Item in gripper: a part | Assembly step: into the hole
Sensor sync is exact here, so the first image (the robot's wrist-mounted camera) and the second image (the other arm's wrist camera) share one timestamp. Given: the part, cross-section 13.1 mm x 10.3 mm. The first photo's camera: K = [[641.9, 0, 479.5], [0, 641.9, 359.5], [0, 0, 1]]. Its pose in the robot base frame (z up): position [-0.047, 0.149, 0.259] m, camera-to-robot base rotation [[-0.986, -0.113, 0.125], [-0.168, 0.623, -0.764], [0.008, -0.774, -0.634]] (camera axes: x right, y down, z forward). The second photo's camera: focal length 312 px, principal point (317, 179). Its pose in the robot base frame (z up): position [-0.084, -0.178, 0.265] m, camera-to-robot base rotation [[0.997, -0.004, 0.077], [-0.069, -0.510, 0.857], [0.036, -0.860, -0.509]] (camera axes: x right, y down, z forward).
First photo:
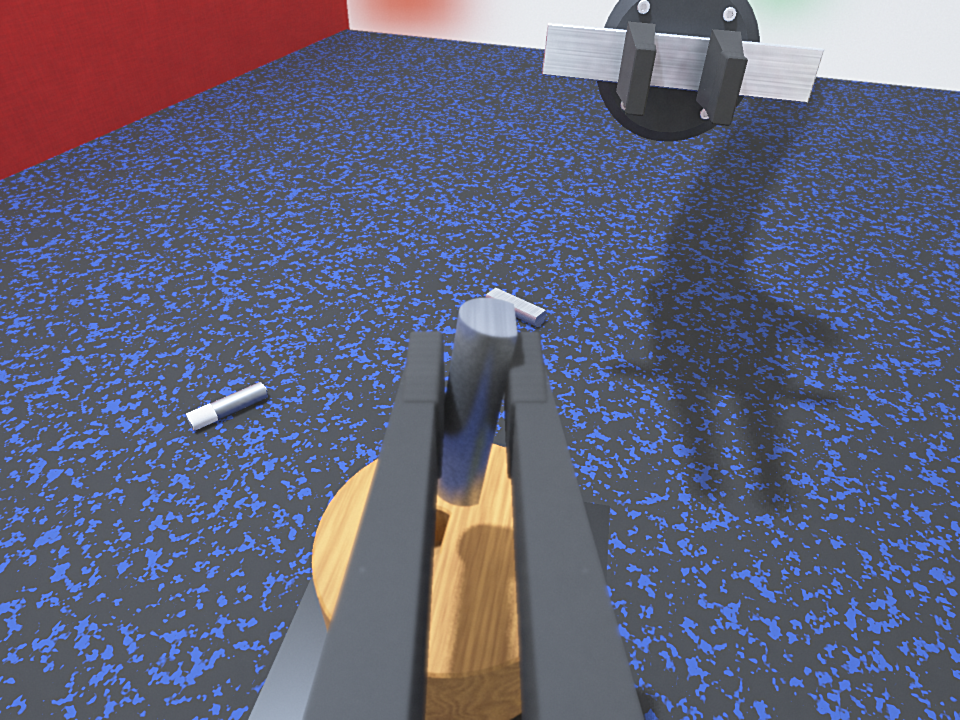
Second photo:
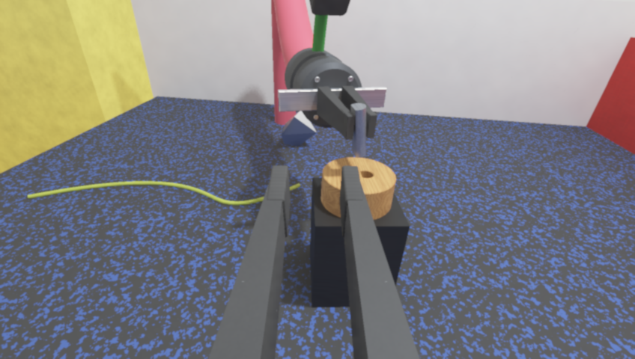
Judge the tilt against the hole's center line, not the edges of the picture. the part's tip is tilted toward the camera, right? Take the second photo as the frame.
no
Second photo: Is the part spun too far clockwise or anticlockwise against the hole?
anticlockwise
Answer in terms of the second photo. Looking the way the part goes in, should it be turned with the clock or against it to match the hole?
With it
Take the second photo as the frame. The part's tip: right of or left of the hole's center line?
Left
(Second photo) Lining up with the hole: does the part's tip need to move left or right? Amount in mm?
Right, 8.4 mm
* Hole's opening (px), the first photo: (428, 529)
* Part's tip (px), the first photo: (461, 483)
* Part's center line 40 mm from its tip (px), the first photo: (492, 330)
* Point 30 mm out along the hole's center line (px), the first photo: (422, 443)
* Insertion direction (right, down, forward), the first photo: [-0.01, 0.77, 0.63]
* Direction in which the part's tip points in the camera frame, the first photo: [-0.16, 0.81, 0.57]
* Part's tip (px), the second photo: (358, 153)
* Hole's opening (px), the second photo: (365, 173)
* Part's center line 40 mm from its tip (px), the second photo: (357, 110)
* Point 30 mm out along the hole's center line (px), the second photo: (369, 142)
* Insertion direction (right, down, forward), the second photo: [-0.04, 0.86, 0.51]
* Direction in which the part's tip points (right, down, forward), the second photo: [0.09, 0.80, 0.59]
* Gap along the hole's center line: 19.5 mm
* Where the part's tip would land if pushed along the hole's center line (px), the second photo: (356, 173)
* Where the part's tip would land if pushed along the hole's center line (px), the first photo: (462, 537)
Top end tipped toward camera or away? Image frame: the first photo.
away
